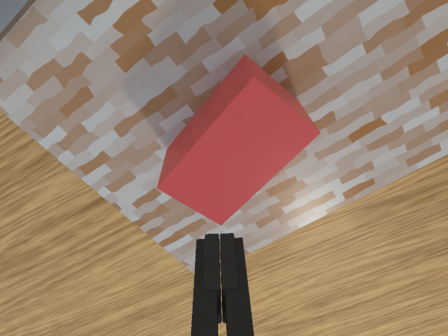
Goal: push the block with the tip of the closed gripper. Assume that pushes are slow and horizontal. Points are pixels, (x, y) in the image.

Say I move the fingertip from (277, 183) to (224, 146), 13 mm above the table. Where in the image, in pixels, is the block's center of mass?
(232, 141)

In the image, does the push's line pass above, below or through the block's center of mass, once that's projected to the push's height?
Below it

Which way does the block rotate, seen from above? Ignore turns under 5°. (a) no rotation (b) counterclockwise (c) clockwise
c
